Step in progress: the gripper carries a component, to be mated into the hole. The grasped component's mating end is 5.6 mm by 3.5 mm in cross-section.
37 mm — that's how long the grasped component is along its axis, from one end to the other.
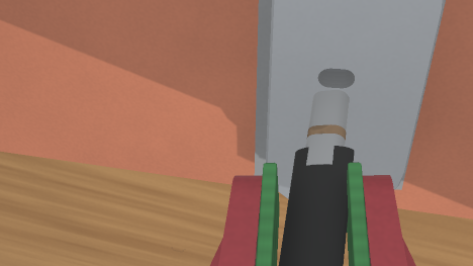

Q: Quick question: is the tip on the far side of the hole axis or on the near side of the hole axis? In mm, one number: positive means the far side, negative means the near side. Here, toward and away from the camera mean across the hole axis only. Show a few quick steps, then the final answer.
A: Tip at (331, 97), hole at (336, 78)
Gap along the axis ≈ 11.1 mm
Pushed straight in, it lands at (330, 53)
Its miss has a component of 25.1 px to the near side
Scale that way ≈ 4.61 px/mm
Offset = 25.1 / 4.61 = 5.4 mm
So: -5.4

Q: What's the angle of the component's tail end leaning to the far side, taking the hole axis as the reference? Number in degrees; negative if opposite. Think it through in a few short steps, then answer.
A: If it were straight, the component would be seen about 41° from end-on
It's seen about 54° from end-on
Its tail end leans 54 - 41 = 13° to the far side, so its tip points to the near side
So: 13

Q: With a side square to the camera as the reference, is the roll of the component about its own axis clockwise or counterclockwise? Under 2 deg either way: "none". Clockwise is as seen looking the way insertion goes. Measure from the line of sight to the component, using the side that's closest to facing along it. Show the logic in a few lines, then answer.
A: Across its tip, its midline runs from (314, 98) to (348, 95)
Square to the camera, that would run from (313, 94) to (349, 99)
So it's rolled about 19° counterclockwise
So: Counterclockwise

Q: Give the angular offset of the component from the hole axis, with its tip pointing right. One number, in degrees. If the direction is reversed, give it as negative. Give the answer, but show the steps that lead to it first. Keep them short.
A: Tip at (331, 97)
20 mm back along its center line: (316, 220)
If it were straight, that would be at (333, 202)
The difference has a component of 18.4 px left
At about 7.78 px/mm, that's 18.4 / 7.78 = 2.4 mm
Its tail end leans asin(2.4 / 20) = 7° that way, so its tip points right
So: 7

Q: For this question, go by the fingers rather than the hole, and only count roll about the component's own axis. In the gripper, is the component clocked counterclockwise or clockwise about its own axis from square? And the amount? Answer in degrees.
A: Counterclockwise, 16 deg

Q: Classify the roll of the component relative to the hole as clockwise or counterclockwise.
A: Counterclockwise

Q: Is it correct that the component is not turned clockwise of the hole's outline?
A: Yes
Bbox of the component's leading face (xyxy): [313, 89, 349, 104]
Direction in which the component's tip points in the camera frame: [0.12, -0.73, 0.67]
